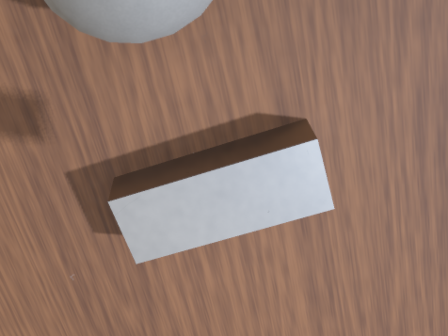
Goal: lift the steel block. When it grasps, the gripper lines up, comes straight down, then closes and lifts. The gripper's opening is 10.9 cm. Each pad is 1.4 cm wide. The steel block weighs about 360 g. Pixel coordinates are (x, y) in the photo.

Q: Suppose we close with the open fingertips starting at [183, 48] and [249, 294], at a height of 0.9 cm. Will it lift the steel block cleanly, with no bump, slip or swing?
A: Yes.
